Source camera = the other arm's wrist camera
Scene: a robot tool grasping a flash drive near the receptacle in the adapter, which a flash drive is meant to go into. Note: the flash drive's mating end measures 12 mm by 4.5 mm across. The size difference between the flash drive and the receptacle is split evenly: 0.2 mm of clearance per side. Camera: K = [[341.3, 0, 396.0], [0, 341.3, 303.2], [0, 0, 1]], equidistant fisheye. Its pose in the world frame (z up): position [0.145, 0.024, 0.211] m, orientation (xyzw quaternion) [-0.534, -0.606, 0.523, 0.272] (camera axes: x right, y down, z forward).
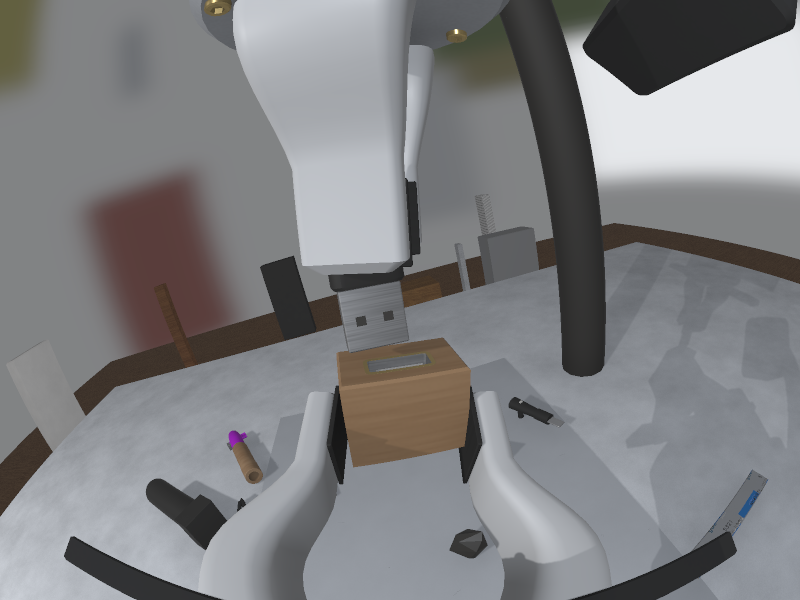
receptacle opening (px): [398, 362]
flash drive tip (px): [377, 344]
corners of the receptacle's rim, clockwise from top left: [366, 361], [425, 353], [432, 363], [369, 372]
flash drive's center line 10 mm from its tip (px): [369, 295]
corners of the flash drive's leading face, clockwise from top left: [347, 348], [404, 336], [409, 340], [349, 353]
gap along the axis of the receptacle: 4.0 mm
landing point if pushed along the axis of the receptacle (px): [379, 362]
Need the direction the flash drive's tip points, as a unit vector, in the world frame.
[0.18, -0.02, -0.98]
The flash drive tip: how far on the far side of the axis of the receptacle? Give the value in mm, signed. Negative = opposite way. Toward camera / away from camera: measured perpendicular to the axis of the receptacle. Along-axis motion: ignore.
+0.6
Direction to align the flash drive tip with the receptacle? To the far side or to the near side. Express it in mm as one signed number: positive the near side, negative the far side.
+0.6
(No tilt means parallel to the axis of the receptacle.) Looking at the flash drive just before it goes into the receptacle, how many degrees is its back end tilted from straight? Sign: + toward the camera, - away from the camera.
-9°
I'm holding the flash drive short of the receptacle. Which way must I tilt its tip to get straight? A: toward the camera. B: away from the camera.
B
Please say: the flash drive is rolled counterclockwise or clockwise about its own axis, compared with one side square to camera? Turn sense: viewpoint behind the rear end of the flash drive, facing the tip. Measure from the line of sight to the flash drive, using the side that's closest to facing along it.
counterclockwise
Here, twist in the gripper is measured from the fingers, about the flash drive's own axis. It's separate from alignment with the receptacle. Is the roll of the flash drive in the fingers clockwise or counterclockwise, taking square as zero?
counterclockwise
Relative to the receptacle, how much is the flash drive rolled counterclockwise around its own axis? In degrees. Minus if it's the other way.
+4
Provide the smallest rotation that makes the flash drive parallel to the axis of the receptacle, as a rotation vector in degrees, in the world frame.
[-8, 7, -2]
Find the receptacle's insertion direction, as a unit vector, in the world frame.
[0.06, -0.15, -0.99]
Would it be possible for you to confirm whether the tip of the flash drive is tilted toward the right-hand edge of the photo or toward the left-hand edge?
It is tilted toward the right-hand edge.
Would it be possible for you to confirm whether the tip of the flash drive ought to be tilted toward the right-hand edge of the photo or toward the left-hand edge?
It ought to be tilted toward the left-hand edge.
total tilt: 10°
